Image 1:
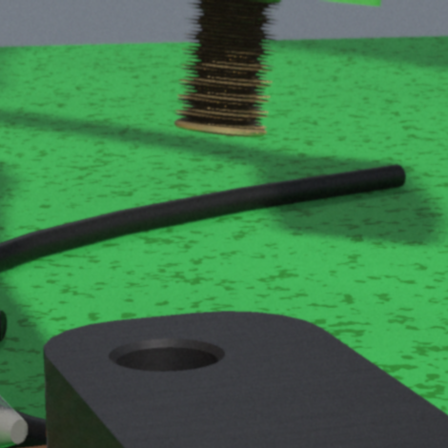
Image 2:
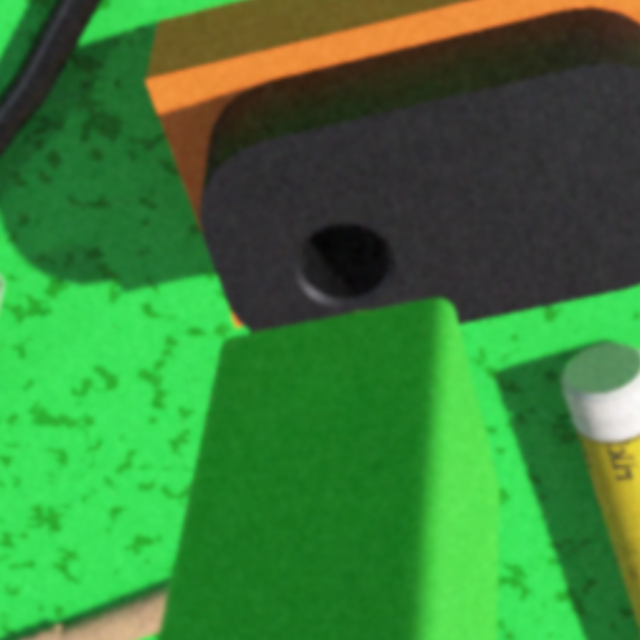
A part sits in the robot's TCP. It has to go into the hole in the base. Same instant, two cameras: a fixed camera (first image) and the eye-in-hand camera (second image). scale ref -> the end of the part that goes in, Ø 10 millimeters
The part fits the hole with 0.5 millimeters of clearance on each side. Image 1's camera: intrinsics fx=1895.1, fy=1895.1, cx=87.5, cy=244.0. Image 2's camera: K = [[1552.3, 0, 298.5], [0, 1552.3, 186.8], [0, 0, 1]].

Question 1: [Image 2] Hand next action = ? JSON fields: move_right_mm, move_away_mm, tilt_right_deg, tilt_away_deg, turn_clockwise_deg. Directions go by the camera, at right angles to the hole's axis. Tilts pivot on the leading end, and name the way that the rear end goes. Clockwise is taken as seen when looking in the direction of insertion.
{"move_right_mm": -2.5, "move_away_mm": 5.9, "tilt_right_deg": 4, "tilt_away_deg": 8, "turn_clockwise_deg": 0}
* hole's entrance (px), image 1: (166, 354)
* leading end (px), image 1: (219, 131)
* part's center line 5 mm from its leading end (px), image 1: (225, 83)
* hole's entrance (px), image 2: (344, 265)
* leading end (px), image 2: (368, 347)
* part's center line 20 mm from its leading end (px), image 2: (357, 450)
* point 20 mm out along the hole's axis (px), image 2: (346, 365)
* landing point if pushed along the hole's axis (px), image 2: (363, 224)
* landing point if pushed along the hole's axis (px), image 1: (223, 359)
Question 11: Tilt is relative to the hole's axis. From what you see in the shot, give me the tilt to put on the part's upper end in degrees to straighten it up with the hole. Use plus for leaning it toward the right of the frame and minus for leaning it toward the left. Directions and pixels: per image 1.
-7°
